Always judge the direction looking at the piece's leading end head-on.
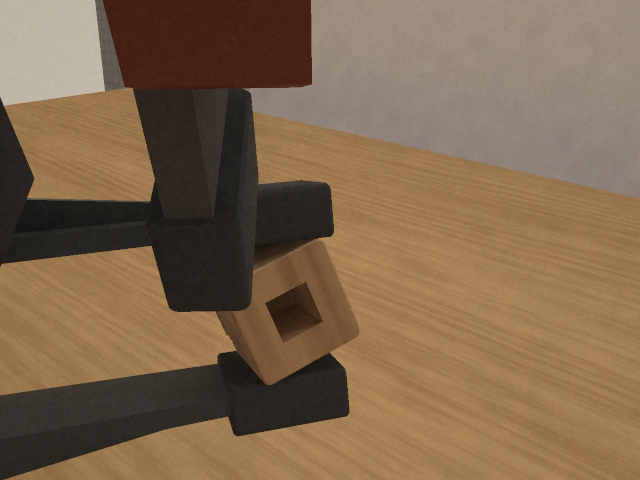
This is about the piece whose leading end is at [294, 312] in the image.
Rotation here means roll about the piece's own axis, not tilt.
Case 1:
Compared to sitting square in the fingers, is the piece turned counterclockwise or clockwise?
counterclockwise
